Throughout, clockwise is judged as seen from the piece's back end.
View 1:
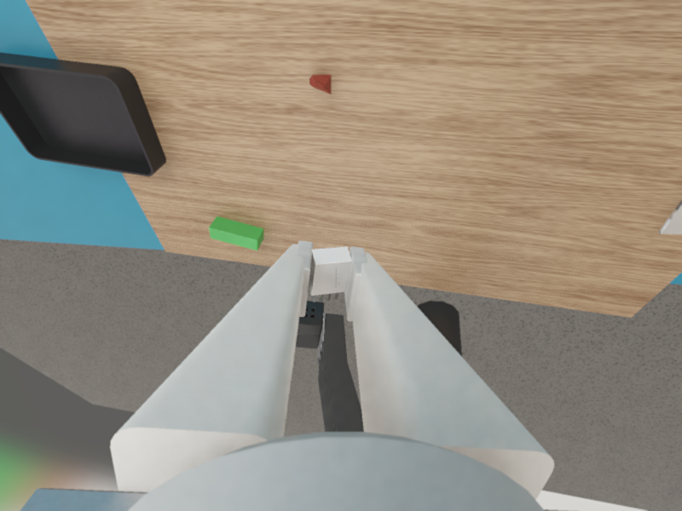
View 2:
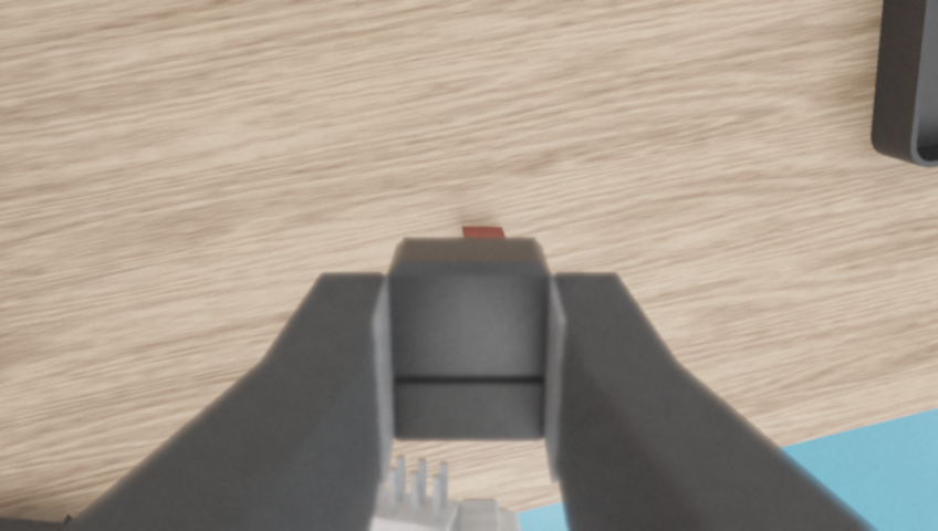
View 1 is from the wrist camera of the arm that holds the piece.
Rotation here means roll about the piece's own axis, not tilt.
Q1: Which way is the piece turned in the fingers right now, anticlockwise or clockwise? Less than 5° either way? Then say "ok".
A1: anticlockwise
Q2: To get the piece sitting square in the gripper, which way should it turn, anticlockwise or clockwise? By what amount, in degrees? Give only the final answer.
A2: 15° clockwise
